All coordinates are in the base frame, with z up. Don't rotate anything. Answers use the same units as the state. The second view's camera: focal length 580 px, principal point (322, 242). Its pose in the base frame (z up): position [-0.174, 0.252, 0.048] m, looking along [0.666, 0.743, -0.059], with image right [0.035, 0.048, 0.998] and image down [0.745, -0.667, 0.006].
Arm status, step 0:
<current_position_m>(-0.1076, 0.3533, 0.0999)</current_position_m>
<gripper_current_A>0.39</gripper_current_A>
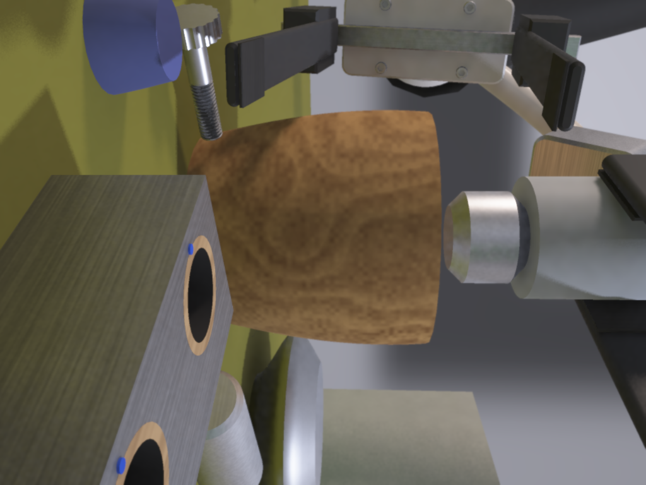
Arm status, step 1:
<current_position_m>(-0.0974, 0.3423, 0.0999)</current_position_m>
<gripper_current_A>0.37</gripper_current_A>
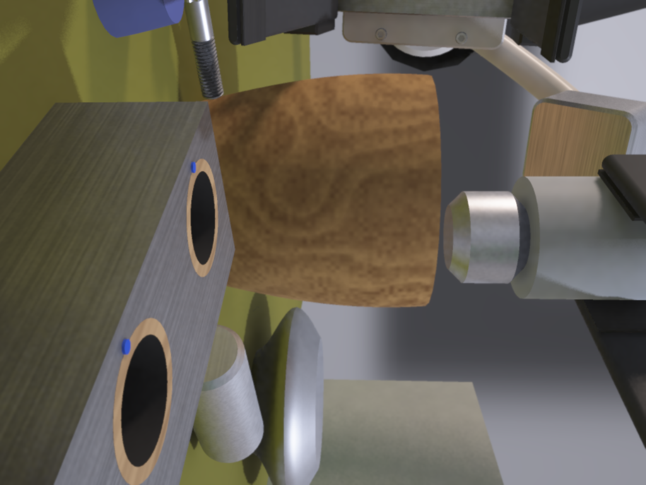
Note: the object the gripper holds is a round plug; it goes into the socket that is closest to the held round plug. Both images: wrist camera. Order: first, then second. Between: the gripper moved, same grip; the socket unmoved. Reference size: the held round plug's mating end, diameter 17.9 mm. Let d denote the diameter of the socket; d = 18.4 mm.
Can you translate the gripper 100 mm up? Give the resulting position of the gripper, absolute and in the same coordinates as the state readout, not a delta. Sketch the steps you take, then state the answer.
Now at (-0.0974, 0.3423, 0.0999)
Move by (0.0000, 0.0000, 0.1000)
x: -0.0974 + 0.0000 = -0.0974
y: 0.3423 + 0.0000 = 0.3423
z: 0.0999 + 0.1000 = 0.1999
So: (-0.0974, 0.3423, 0.1999)
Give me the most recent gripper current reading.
0.37 A
